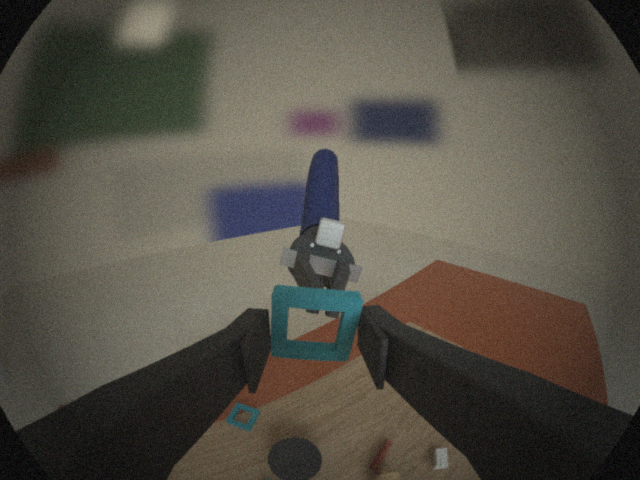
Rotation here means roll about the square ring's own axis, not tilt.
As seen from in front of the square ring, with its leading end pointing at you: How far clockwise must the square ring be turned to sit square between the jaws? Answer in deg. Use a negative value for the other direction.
7.3

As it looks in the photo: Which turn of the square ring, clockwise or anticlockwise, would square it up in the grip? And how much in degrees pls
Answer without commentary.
Anticlockwise, 7.3°

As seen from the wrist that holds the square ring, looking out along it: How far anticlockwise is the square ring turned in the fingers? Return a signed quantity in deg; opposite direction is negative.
-7.3
